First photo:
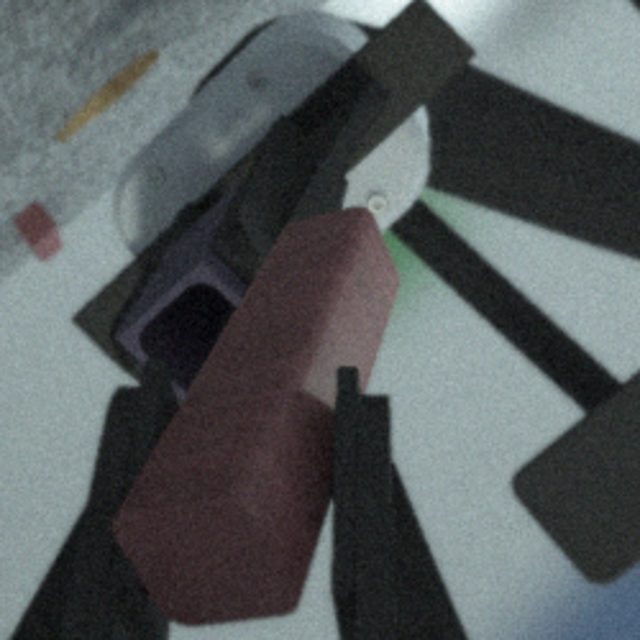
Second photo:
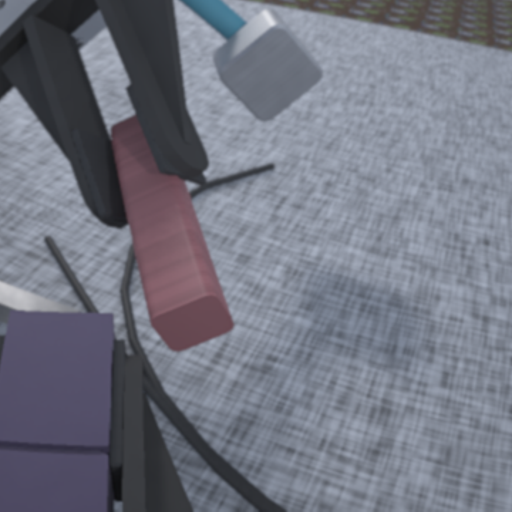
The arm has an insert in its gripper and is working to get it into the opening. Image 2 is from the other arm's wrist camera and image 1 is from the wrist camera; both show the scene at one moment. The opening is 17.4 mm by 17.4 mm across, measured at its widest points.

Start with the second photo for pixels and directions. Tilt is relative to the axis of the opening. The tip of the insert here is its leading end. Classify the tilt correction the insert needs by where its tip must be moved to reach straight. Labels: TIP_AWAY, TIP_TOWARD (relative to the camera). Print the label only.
TIP_AWAY
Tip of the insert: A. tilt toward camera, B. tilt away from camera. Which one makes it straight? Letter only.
B
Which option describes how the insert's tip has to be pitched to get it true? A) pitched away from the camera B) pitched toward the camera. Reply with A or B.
A
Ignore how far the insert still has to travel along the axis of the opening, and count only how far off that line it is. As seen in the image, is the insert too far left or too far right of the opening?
Too far right
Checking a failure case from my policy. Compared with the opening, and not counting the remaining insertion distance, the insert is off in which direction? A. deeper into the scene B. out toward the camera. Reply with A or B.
B
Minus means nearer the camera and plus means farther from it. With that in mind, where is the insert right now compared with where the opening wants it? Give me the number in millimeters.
-4.6 mm
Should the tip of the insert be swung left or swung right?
It should be swung left.
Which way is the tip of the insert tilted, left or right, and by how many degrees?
Right, 9 degrees
